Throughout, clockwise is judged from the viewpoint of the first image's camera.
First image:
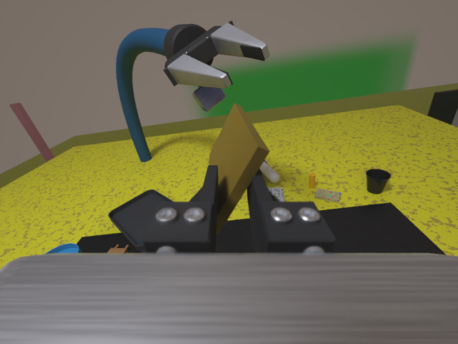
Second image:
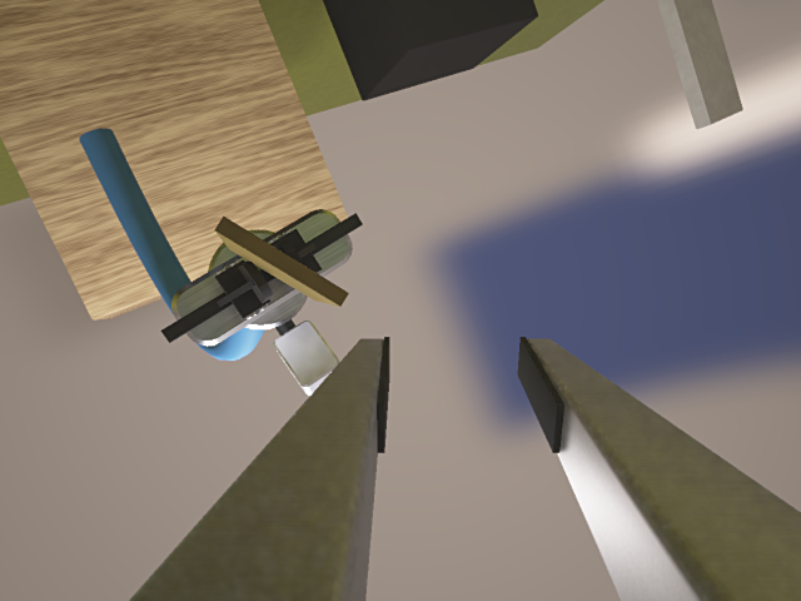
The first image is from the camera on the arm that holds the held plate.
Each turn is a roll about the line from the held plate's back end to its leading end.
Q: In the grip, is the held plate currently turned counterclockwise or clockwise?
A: clockwise

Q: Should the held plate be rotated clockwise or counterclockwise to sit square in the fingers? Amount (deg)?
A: 26 degrees counterclockwise
